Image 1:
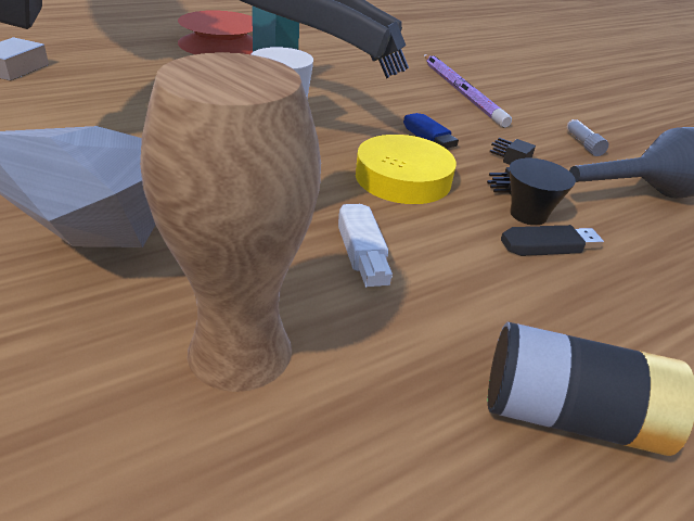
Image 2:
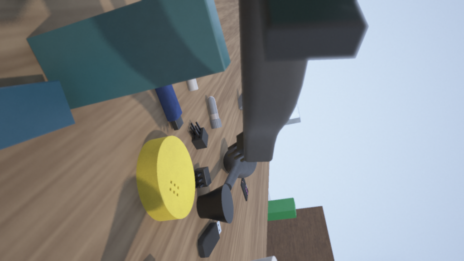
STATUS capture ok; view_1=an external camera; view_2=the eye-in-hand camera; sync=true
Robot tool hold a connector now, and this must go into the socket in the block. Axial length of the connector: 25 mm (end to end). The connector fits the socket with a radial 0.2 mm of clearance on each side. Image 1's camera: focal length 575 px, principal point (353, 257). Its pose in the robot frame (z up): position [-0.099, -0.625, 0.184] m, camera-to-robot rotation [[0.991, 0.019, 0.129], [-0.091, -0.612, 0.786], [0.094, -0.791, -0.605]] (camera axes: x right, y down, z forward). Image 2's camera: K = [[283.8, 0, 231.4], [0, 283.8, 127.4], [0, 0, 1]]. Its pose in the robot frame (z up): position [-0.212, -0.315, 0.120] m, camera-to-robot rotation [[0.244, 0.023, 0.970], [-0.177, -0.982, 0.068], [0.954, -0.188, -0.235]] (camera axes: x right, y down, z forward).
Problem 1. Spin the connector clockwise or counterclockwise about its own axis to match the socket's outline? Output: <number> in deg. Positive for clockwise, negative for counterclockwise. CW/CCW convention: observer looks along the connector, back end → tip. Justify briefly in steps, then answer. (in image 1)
Across its tip, its midline runs from (388, 76) to (406, 69)
Matched to the socket, that would run from (388, 76) to (406, 69)
So it's rolled about 0°
Answer: 0
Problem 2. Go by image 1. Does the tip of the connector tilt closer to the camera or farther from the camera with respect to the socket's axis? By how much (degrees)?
12° closer
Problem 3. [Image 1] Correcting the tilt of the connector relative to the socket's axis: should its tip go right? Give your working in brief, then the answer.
Tip at (397, 73)
10 mm back along its center line: (390, 55)
If it were straight, that would be at (400, 54)
The difference has a component of 9.8 px left
At about 1.87 px/mm, that's 9.8 / 1.87 = 5.2 mm
Its back end leans asin(5.2 / 10) = 31° that way, so its tip points right
Answer: No
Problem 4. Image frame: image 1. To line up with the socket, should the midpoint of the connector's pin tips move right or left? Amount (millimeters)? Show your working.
Tip at (397, 73), socket at (393, 161)
Gap along the axis ≈ 45.7 mm
Pushed straight in, it lands at (386, 149)
Its miss has a component of 8.8 px left
Scale that way ≈ 1.72 px/mm
Offset = 8.8 / 1.72 = 5.1 mm
Answer: 5.1 mm right
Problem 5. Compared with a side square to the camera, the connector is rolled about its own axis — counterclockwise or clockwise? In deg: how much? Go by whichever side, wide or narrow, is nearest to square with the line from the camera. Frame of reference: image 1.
27° clockwise
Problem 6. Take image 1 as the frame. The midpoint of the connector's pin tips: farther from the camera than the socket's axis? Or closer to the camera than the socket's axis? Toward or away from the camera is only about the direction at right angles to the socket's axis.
Farther
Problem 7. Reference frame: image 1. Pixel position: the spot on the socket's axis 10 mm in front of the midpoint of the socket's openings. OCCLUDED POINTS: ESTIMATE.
(396, 145)
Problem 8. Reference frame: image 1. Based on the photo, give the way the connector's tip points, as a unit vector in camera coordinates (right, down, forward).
[0.42, 0.84, 0.35]
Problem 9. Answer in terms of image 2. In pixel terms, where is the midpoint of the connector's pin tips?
(234, 155)
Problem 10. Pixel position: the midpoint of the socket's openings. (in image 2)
(174, 188)
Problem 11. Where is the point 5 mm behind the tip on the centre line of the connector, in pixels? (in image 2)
(240, 151)
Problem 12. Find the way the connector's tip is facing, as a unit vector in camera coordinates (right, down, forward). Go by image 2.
[-0.63, 0.44, 0.64]
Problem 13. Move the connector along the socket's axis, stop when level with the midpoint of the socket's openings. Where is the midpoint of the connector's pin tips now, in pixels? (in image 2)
(169, 166)
